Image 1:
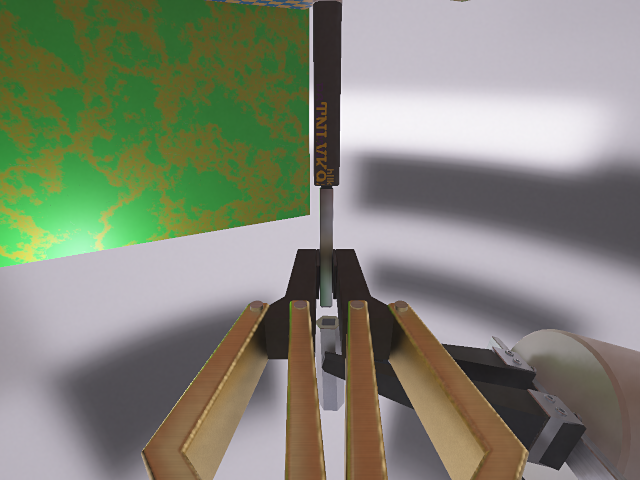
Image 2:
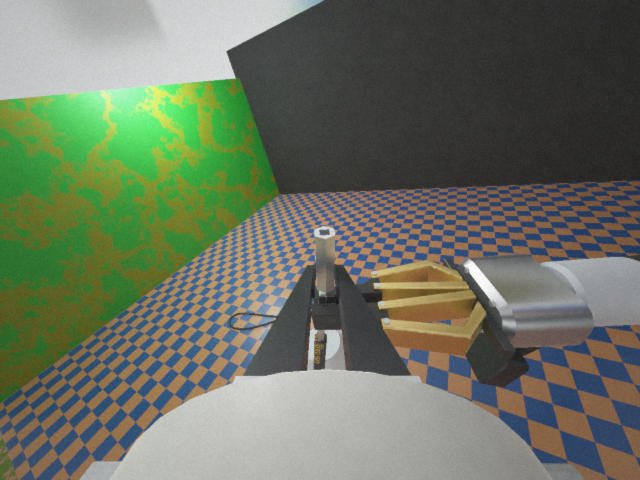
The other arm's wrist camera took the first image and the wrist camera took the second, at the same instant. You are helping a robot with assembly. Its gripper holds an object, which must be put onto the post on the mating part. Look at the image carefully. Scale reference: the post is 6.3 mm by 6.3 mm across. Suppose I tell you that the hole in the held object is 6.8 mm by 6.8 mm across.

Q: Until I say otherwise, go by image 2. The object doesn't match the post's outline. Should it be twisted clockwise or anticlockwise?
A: clockwise
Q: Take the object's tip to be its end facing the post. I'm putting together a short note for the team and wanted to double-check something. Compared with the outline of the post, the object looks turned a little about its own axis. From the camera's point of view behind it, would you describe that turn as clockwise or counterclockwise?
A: Counterclockwise
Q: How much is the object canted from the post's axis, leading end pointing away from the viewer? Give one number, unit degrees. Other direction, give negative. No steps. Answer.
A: 2
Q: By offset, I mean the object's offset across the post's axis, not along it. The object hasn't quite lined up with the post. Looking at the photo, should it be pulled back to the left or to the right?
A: It should be pulled back to the left.
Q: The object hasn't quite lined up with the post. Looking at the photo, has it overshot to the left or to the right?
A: It has overshot to the right.
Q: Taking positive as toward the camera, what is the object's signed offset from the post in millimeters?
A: +1.3 mm
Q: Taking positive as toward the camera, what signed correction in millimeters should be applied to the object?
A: -1.3 mm
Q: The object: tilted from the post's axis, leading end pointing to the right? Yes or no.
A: yes
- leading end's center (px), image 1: (328, 321)
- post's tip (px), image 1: (325, 305)
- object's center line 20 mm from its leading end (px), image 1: (329, 355)
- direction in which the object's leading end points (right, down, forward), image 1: [-0.04, -0.96, -0.27]
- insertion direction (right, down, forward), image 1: [0.00, -0.97, -0.22]
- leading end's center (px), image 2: (325, 286)
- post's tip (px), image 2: (323, 292)
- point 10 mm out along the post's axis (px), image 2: (323, 283)
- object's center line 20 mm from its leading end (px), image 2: (325, 266)
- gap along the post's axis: 8.1 mm
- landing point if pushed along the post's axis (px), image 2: (324, 293)
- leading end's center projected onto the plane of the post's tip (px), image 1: (328, 307)
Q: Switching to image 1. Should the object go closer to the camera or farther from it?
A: Farther
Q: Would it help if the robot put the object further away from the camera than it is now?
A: Yes
